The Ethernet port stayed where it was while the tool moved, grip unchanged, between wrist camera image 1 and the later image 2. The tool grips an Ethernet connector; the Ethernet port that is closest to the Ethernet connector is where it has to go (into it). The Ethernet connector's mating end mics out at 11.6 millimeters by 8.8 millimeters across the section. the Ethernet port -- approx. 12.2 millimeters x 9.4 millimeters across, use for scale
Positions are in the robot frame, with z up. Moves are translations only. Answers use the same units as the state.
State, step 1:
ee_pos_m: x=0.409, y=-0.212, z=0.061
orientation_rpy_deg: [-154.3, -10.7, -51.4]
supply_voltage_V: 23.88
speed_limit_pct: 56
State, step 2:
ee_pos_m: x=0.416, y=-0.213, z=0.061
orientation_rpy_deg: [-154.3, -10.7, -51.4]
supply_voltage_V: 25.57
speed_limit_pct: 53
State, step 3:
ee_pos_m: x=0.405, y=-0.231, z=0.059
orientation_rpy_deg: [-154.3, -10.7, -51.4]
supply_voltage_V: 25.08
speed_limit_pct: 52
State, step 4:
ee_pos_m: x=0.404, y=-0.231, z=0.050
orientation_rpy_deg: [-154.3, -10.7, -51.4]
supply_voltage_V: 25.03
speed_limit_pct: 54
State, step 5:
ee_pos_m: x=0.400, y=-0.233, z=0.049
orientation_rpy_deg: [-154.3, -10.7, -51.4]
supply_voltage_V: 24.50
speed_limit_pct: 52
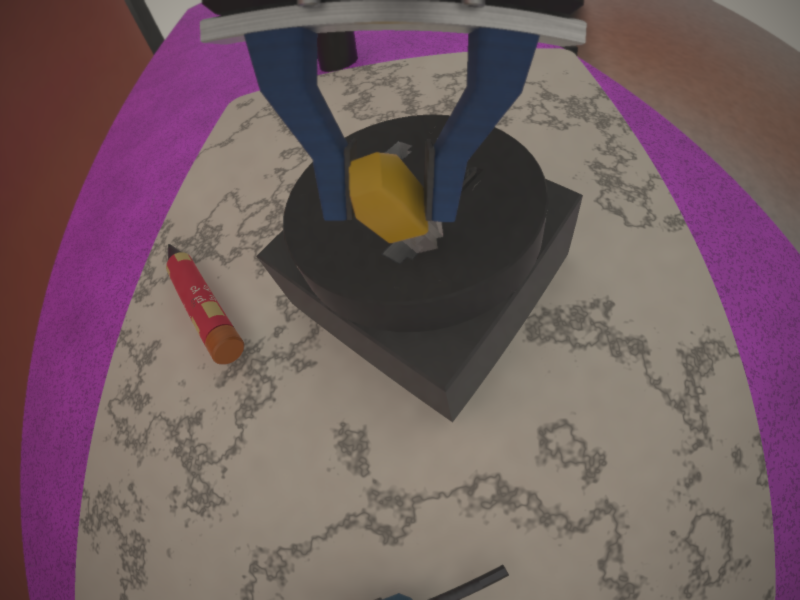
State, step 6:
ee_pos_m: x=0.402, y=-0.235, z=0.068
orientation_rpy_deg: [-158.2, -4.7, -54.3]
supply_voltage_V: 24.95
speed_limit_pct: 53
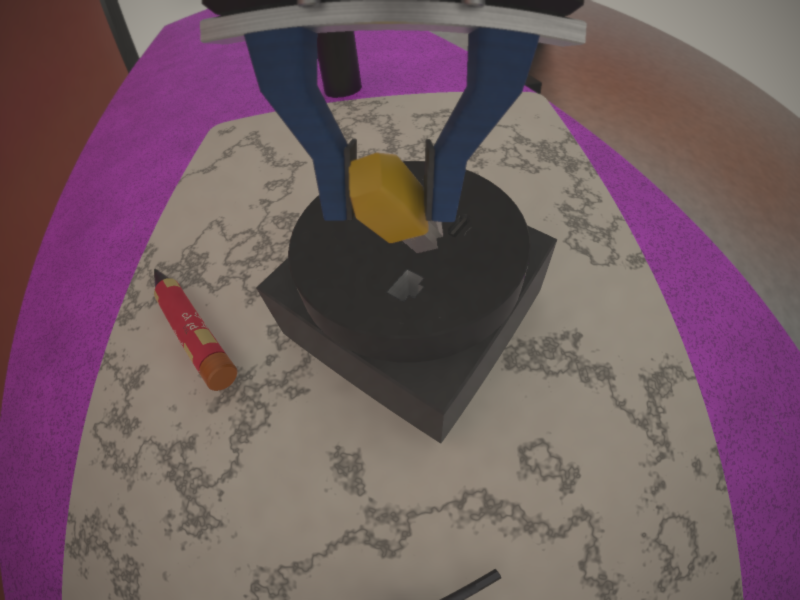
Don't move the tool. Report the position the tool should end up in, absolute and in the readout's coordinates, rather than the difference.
x=0.402, y=-0.235, z=0.068
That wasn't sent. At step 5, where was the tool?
x=0.400, y=-0.233, z=0.049
